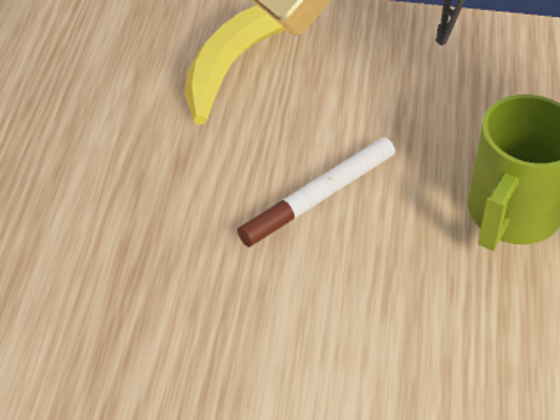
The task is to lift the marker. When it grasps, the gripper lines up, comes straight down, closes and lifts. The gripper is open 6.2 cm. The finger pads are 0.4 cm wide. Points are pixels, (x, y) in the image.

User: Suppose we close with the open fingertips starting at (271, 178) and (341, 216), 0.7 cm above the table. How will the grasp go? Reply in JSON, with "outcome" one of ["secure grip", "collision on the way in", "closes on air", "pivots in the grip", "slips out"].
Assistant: {"outcome": "secure grip"}
